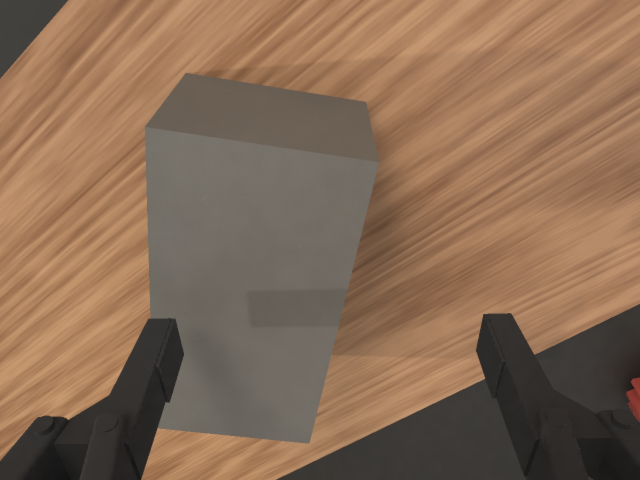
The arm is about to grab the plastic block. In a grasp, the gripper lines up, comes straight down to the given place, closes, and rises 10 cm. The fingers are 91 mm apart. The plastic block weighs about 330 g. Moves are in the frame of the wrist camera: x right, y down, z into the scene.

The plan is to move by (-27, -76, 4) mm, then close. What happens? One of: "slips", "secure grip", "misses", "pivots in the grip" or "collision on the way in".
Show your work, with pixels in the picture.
Open fingertips: (98, 92) and (389, 86)
Their height above the table: 14 mm
Way in: clear.
The fingers overlap it by 34 mm from their tips.
They meet a corner or a slope.
That's too steep for friction to hold.
Answer: slips

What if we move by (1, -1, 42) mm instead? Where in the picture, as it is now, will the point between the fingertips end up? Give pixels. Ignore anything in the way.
(329, 311)

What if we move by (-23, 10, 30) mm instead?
(264, 346)

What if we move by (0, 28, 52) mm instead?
(326, 380)

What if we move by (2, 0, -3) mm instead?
(336, 336)
